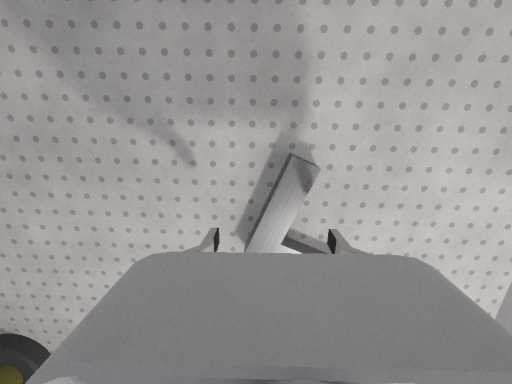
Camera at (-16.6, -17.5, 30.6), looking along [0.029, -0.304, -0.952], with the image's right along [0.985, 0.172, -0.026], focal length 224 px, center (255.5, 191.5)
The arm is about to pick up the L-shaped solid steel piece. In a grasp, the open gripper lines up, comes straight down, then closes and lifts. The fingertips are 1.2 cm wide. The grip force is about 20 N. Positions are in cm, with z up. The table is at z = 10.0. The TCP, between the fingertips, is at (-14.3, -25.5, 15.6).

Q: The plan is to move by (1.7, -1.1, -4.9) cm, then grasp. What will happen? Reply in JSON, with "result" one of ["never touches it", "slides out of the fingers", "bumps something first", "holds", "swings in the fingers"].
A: {"result": "swings in the fingers"}
